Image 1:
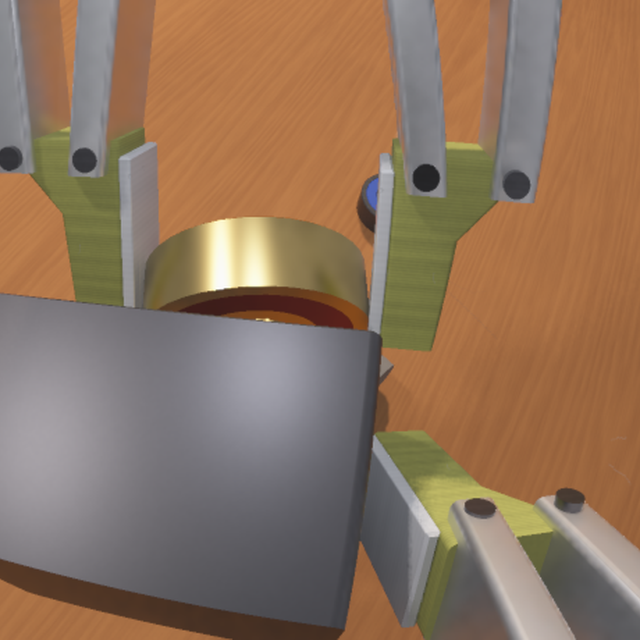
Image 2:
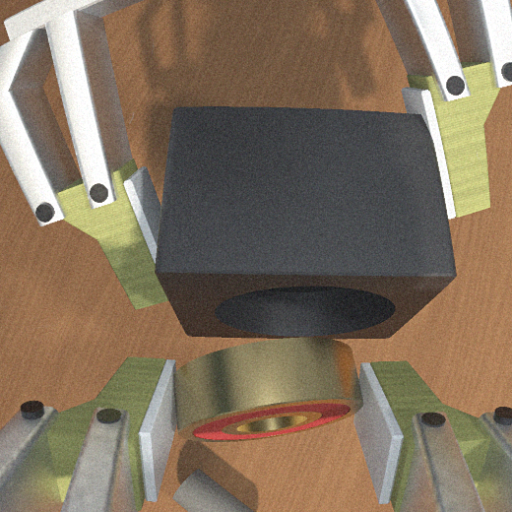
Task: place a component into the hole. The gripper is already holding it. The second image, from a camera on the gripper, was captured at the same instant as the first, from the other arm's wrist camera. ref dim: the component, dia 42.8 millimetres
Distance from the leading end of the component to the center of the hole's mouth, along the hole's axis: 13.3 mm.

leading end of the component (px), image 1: (256, 336)
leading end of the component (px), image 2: (263, 370)
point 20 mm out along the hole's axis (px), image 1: (210, 296)
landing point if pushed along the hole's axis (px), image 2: (264, 317)
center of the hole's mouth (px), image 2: (305, 315)
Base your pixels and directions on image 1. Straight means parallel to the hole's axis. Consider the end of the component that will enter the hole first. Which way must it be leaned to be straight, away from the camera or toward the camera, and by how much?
Toward the camera, 5.2°
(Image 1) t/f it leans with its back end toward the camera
true
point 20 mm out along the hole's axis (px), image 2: (305, 398)
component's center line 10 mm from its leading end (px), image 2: (269, 411)
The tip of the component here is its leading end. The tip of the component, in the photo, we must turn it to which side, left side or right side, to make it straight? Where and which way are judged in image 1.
left
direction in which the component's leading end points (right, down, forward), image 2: [-0.13, -0.85, 0.51]
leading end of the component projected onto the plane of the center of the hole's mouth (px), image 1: (243, 401)
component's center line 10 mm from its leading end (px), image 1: (255, 288)
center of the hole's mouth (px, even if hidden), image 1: (189, 391)
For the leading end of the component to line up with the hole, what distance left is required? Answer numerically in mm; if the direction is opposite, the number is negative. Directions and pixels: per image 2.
-10
